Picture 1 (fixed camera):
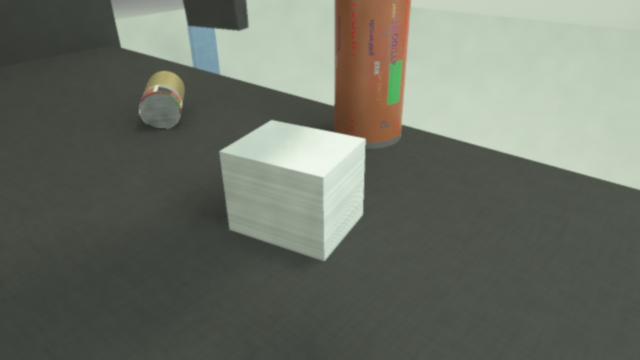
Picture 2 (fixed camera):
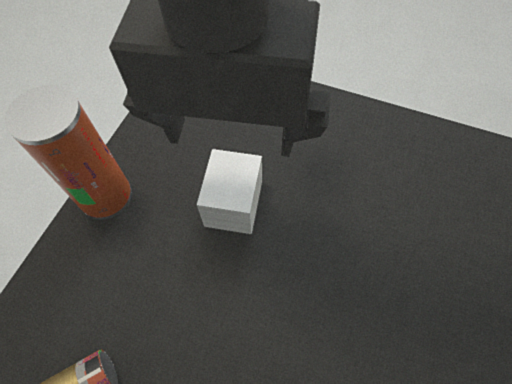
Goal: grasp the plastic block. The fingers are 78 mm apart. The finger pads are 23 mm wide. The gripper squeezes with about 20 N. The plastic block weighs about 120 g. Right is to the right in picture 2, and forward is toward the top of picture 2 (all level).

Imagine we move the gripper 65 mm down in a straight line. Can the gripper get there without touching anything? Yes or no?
Yes
